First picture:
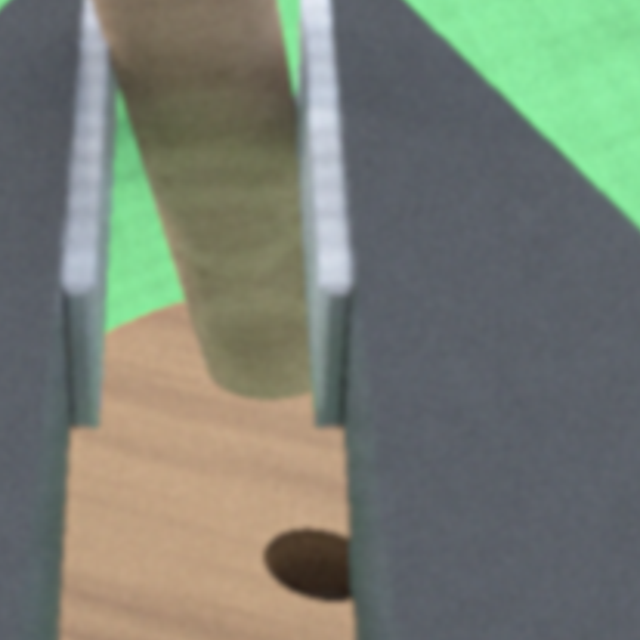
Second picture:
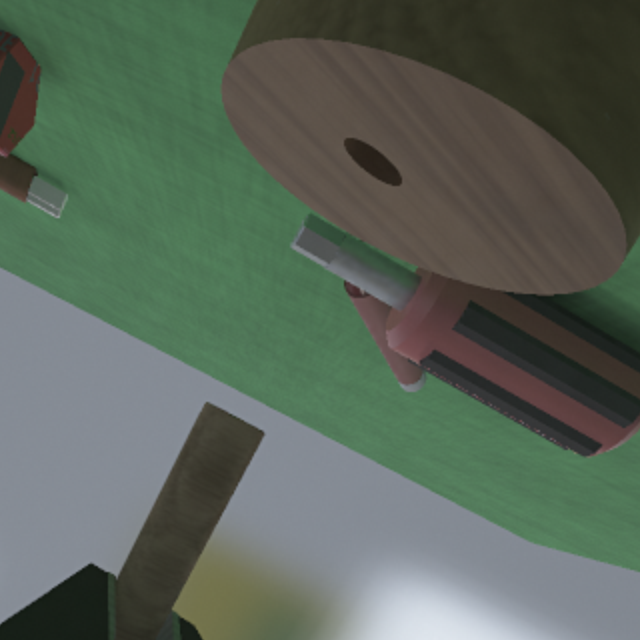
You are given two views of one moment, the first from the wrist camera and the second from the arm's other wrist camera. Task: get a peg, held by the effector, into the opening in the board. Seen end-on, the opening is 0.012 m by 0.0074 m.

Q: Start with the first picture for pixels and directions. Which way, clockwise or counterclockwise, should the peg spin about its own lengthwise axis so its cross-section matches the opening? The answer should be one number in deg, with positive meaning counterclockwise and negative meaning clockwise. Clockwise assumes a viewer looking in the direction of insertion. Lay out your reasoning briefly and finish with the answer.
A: Across its tip, its midline runs from [207, 367] to [343, 359]
Matched to the opening, that would run from [210, 348] to [341, 378]
So it's rolled about 18° counterclockwise
Answer: -18
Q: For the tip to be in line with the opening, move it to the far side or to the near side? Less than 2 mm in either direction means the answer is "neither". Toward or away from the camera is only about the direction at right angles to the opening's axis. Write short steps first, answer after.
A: The first picture: tip at [275, 363], opening at [321, 564]
The second picture: tip at [236, 417], opening at [373, 162]
Let g be the gap along the axis, d the offset away from the first picture's camera, and s the offset to the right in the first picture
s ≈ 0.2 mm
In the first picture it looks 16.8 mm out along the axis: 0.36 g + 0.93 d = 16.8
In the second picture it looks 38.6 mm out along the axis: 0.94 g + 0.34 d - 0.05 s = 38.6
Solving: g = 40.2 mm, d = 2.5 mm
Answer: near side
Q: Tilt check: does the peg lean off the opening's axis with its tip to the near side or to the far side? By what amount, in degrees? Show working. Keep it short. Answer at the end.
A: Tip at [275, 363]
30 mm back along its center line: [227, 172]
If it were straight, that would be at [231, 178]
The difference has a component of 6.9 px to the far side
At about 11.93 px/mm, that's 6.9 / 11.93 = 0.6 mm
Its back end leans asin(0.6 / 30) = 1° that way, so its tip points to the near side
Answer: 1° to the near side
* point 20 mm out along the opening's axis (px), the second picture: [303, 296]
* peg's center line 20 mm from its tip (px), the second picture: [179, 525]
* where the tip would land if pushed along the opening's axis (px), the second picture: [366, 167]
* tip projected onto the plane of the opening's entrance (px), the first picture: [317, 538]
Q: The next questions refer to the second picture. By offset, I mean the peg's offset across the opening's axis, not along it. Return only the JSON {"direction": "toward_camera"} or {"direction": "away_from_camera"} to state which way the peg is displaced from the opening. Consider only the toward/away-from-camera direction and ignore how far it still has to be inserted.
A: {"direction": "away_from_camera"}
